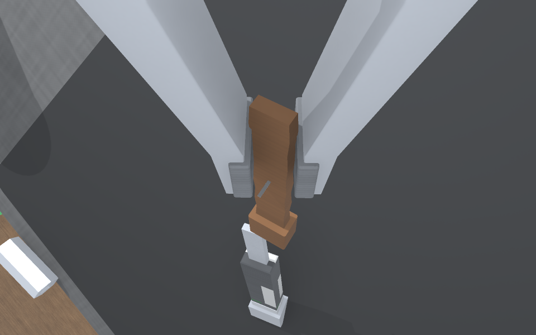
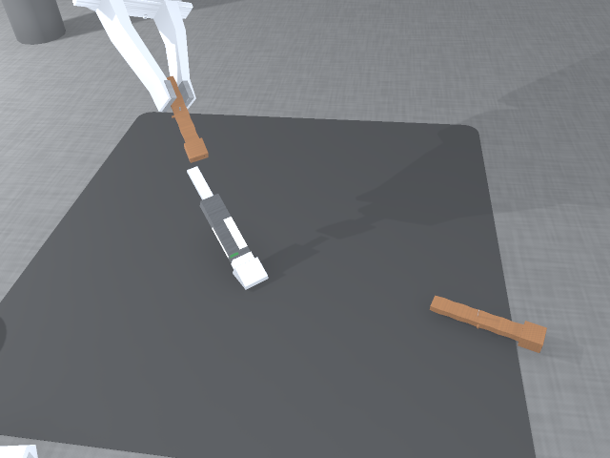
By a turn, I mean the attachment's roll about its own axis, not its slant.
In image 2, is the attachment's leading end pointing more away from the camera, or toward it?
toward
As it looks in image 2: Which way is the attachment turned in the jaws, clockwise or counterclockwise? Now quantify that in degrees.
30.3° counterclockwise
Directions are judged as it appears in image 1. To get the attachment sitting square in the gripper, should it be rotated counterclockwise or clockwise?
counterclockwise
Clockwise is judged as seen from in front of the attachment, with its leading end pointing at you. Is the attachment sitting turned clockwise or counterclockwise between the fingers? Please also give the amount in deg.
30.3° counterclockwise
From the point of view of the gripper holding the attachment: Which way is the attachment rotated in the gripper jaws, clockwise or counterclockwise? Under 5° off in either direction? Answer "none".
clockwise
